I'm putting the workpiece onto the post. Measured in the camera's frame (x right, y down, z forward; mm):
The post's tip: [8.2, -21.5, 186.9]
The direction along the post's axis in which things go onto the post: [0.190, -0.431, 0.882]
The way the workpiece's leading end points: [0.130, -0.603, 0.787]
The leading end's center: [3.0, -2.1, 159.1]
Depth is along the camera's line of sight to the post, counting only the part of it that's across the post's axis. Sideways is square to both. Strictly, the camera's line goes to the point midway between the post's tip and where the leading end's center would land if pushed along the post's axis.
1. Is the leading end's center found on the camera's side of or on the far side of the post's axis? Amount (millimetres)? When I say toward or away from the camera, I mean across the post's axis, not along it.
Far side, 4 mm

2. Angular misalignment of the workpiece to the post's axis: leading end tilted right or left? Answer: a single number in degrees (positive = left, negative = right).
+7.1

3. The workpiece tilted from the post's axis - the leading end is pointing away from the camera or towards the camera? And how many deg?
Towards, 9.4°

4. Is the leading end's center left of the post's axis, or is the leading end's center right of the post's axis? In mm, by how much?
Right, 3 mm
